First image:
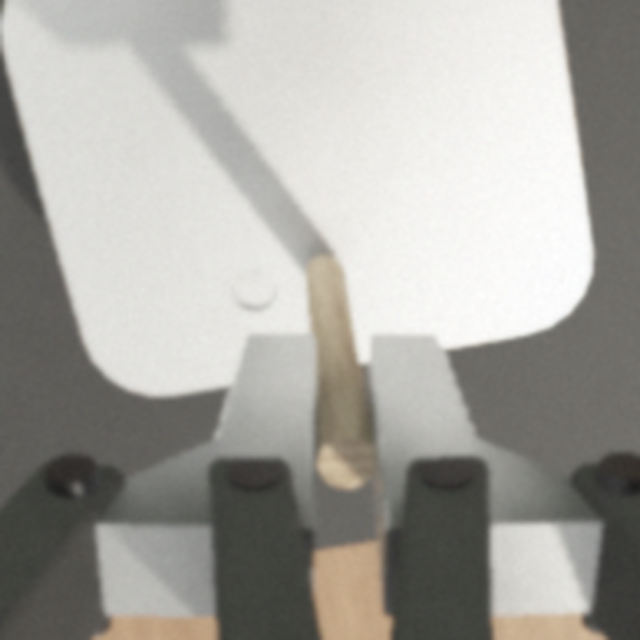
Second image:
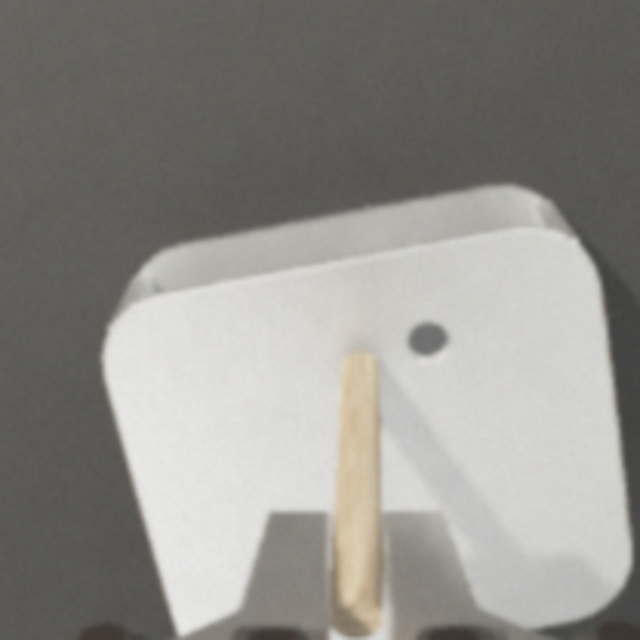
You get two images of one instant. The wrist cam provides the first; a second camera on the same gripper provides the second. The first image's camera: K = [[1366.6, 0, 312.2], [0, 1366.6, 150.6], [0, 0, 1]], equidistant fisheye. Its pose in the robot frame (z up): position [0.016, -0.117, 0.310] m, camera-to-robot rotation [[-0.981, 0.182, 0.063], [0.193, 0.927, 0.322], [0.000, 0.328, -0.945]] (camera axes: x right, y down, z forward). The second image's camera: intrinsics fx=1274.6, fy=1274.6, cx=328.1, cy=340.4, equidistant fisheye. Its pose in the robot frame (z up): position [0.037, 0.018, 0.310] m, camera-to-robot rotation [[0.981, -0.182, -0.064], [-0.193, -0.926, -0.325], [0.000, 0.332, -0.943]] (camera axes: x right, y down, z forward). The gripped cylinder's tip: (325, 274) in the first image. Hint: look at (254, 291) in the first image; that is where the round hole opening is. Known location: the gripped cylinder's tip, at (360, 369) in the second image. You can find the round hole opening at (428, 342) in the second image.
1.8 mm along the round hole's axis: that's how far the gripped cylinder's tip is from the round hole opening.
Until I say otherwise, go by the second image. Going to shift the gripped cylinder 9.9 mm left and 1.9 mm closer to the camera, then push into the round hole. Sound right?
No. That move goes the wrong way. Tilt the gripped cylinder's tail end 2.5 deg right and 5.6 deg closer to the camera, pivoting on its tip. Shift the gripped cylinder 9.9 mm right and 1.9 mm closer to the camera. Then slide it straight in.
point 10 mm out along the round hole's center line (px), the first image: (251, 324)
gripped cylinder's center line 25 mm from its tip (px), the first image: (333, 343)
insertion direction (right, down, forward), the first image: [0.00, -0.33, 0.94]
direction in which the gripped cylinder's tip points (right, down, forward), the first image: [-0.03, -0.23, 0.97]
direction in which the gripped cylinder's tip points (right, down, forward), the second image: [0.03, -0.43, 0.90]
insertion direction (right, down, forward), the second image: [0.00, -0.33, 0.94]
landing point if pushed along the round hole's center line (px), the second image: (360, 364)
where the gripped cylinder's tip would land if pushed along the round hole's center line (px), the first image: (325, 269)
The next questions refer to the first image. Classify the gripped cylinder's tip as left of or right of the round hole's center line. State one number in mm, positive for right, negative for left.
9.4
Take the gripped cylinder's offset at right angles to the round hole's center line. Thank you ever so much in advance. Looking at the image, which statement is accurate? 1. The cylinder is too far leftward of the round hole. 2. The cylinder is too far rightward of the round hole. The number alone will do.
2
